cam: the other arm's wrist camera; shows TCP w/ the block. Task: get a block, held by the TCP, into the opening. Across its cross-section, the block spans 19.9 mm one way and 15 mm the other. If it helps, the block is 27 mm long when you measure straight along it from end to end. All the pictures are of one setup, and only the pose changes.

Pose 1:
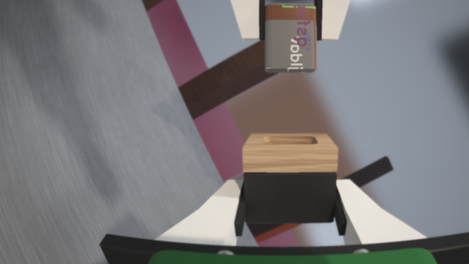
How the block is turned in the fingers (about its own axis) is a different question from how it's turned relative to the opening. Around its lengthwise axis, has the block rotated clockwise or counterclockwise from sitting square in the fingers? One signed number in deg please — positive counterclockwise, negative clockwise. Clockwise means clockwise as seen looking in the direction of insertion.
0
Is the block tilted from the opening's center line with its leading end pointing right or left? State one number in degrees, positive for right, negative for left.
0
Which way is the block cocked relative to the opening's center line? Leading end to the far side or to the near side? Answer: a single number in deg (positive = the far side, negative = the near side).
0
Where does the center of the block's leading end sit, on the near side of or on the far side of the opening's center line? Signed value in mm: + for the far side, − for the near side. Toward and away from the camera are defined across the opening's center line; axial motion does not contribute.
+3

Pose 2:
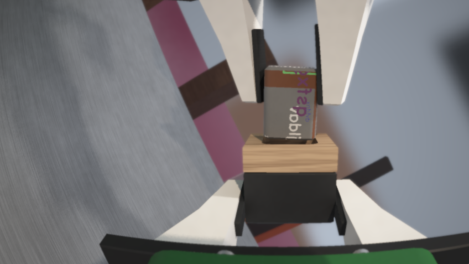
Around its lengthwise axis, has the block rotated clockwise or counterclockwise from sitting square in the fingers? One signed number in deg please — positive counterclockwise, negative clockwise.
+22
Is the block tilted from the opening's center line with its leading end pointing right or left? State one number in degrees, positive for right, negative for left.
-2
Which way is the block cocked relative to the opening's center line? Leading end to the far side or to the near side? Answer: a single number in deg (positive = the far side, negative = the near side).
+6
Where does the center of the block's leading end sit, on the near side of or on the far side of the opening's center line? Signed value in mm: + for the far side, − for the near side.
0

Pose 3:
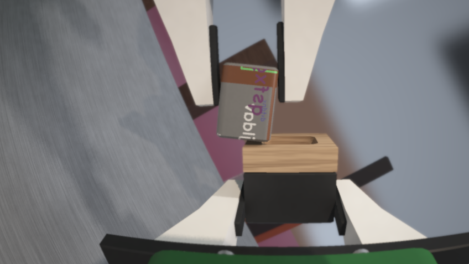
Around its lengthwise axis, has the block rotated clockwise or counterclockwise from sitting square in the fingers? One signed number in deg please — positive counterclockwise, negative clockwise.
0
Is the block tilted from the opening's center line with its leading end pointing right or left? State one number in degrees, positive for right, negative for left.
-7
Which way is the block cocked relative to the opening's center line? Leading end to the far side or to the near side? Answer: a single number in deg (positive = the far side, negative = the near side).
-1
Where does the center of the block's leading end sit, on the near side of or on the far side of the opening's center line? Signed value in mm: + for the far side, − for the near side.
-5

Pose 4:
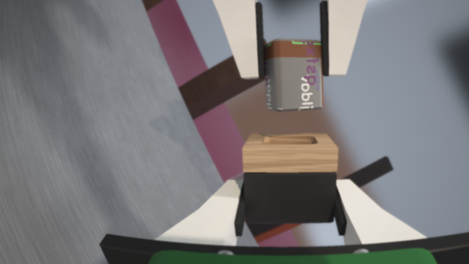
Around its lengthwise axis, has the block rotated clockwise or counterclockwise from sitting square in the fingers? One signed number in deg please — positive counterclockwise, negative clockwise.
+21
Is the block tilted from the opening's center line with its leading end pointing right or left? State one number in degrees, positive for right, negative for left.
+2
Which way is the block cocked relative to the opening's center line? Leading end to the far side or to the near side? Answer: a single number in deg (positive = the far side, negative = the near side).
-1
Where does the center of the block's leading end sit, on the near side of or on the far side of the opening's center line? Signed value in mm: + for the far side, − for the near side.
0

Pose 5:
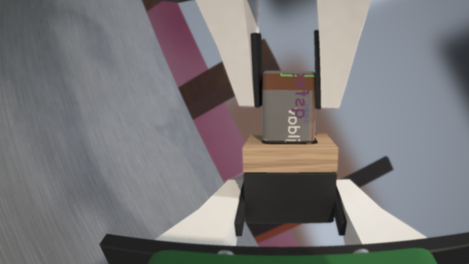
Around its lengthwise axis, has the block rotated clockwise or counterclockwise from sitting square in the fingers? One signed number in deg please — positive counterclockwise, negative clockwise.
+16
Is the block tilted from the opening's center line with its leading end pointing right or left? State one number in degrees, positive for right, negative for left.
-1
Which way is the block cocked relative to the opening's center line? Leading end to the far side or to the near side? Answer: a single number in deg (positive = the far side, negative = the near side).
0
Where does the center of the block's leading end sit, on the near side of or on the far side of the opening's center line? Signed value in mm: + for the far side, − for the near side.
0
